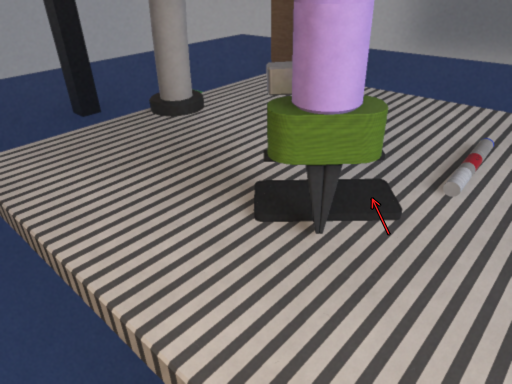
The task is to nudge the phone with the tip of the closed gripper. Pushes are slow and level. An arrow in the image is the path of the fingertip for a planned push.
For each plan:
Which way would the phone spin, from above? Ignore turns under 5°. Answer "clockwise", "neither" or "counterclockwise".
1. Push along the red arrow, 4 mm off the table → counterclockwise
